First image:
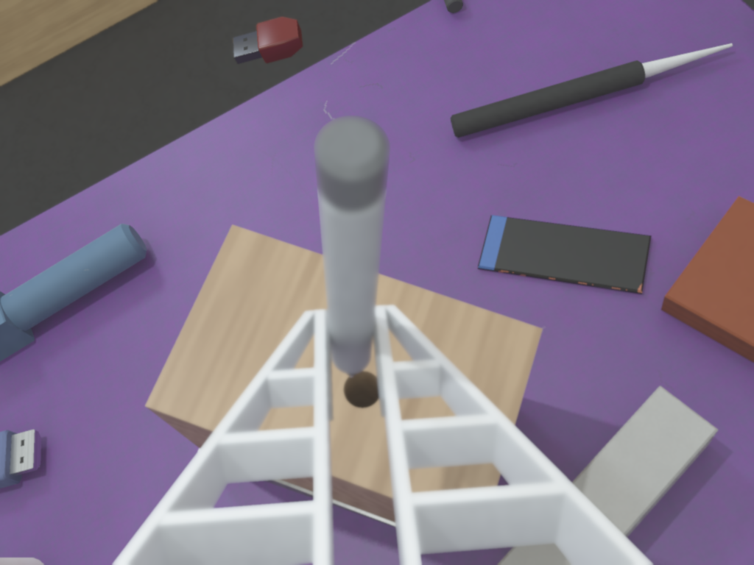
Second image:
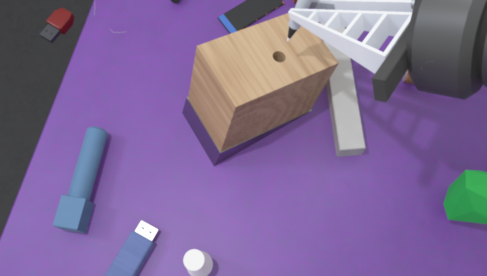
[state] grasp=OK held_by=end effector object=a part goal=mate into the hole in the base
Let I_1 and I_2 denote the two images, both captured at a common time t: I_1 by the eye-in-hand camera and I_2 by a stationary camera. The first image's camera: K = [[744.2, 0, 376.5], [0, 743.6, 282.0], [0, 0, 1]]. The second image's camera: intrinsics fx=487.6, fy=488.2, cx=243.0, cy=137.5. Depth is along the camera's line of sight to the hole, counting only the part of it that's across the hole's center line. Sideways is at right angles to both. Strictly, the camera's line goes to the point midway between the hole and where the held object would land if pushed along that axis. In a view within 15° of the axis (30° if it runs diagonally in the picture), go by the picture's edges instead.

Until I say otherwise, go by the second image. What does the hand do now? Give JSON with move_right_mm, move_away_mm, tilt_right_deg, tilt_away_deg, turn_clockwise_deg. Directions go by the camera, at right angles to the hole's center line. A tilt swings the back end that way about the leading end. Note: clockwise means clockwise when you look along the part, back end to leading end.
{"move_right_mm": -1.1, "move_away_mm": 2.7, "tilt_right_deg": 0, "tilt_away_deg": -1, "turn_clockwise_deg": 0}
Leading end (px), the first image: (351, 375)
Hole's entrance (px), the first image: (362, 389)
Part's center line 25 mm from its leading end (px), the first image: (351, 338)
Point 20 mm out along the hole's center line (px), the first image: (361, 366)
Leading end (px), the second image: (287, 41)
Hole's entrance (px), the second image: (279, 56)
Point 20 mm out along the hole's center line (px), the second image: (287, 37)
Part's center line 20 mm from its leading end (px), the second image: (297, 18)
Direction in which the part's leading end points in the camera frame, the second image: [-0.19, 0.47, 0.86]
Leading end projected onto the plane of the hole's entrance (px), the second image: (279, 60)
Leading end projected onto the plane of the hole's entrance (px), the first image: (353, 397)
